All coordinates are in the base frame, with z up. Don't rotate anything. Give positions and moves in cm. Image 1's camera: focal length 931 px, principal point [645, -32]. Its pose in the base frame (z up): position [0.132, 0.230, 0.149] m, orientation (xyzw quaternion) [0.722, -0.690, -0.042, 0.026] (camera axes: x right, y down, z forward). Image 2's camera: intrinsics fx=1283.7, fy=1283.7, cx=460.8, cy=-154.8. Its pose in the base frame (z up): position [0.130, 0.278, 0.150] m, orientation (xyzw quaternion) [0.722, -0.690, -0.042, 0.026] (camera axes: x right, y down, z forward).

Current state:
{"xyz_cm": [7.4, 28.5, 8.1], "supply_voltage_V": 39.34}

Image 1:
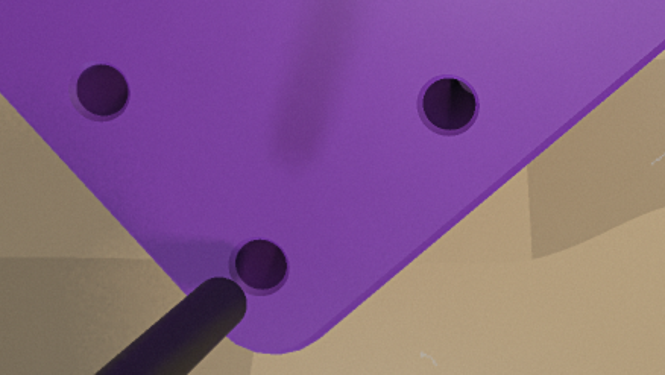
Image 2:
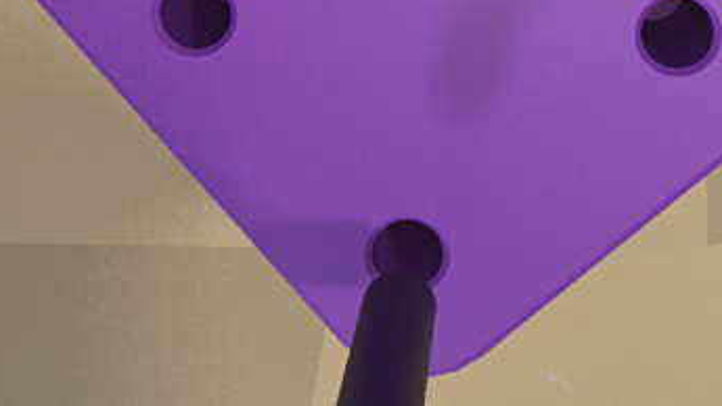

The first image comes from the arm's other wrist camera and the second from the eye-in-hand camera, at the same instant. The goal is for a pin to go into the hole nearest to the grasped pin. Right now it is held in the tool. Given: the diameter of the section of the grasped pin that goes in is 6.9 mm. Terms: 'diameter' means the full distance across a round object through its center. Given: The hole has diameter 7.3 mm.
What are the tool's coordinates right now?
[7.4, 28.5, 8.1]
